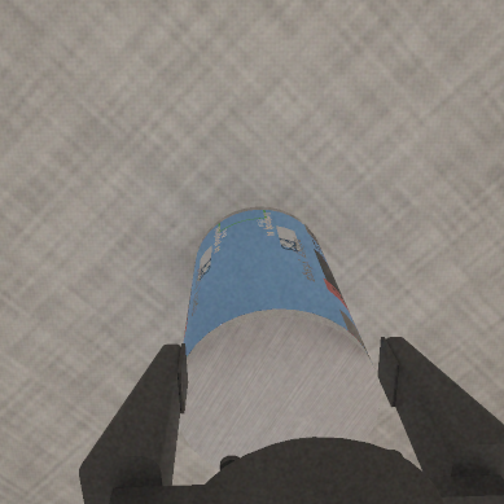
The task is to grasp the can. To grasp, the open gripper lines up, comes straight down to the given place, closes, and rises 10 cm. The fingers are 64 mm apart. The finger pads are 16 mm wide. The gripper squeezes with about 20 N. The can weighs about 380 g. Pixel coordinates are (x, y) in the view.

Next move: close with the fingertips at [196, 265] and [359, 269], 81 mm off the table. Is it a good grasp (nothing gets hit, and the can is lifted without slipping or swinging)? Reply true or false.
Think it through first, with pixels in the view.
Way in: clear.
The fingers overlap it by 29 mm from their tips.
They meet a corner or a slope.
That's too steep for friction to hold.
Answer: false
